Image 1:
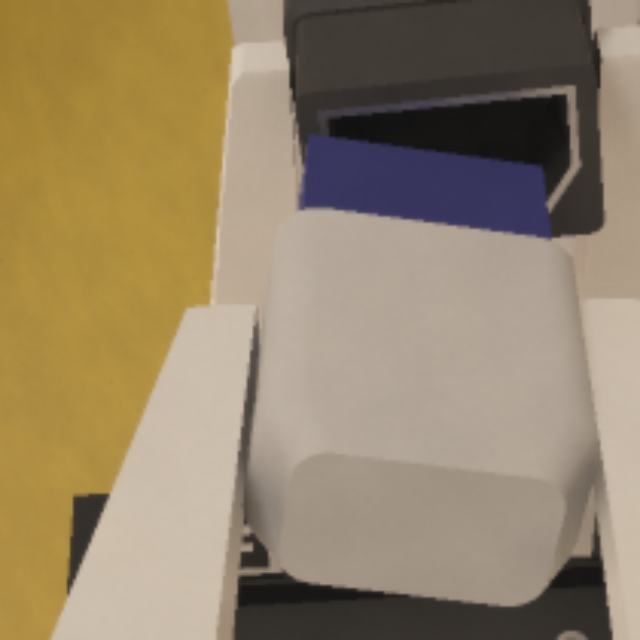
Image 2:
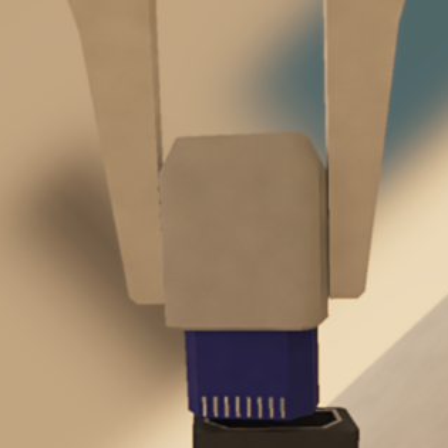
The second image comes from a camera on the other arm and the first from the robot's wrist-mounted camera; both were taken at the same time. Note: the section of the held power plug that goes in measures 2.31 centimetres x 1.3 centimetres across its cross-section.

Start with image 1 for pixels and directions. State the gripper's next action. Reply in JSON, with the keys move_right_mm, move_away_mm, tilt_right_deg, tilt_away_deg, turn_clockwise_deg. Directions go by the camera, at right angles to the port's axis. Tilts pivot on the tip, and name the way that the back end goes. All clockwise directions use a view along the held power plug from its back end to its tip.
{"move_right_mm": 4.1, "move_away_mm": -2.9, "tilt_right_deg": 2, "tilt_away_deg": 0, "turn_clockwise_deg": -15}
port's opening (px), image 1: (452,164)
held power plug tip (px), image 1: (415,205)
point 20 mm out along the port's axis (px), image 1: (465,274)
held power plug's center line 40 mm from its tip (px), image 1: (419,463)
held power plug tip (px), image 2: (251,411)
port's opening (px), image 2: (273,419)
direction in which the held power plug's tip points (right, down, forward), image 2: [0.03, 0.98, 0.19]
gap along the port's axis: 2 mm
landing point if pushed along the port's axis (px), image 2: (251,423)
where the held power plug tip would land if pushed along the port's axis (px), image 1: (414,193)
